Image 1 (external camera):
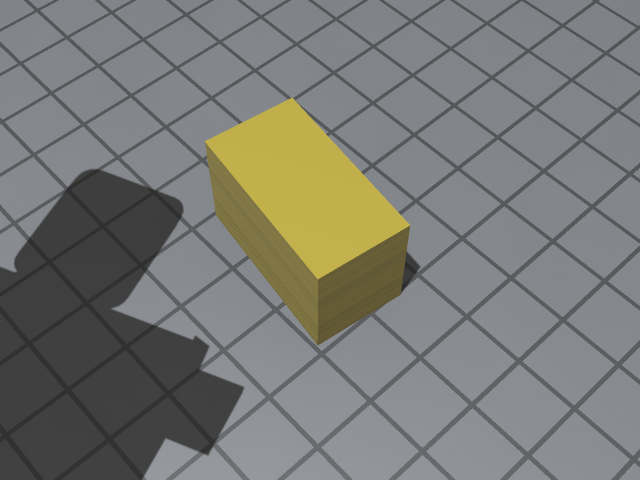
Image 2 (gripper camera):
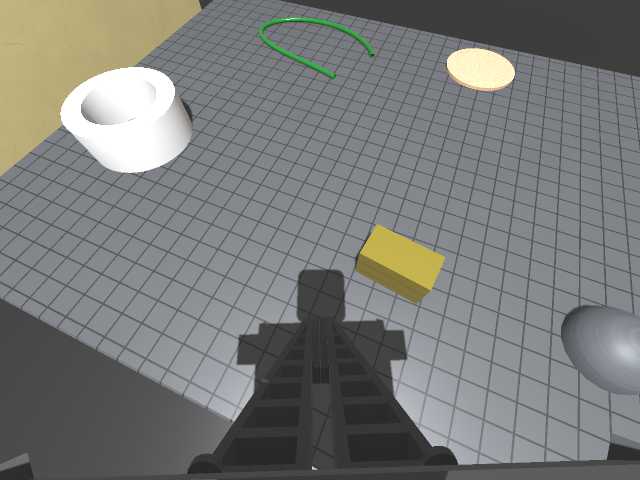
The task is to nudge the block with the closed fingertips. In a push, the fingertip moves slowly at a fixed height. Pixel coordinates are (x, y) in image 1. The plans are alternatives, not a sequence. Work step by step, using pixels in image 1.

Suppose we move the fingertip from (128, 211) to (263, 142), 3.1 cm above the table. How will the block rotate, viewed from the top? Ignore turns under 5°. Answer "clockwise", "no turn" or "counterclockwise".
Center of mass: (304, 219)
Looking along the push, its line passes 2.4 cm left of the center of mass.
Pushing on the left turns it clockwise.
Answer: clockwise

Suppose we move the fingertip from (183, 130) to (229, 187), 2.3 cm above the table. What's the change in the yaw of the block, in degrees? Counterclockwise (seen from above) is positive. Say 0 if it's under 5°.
Center of mass: (304, 219)
Looking along the push, its line passes 1.4 cm right of the center of mass.
Pushing on the right turns it counterclockwise.
Answer: 18
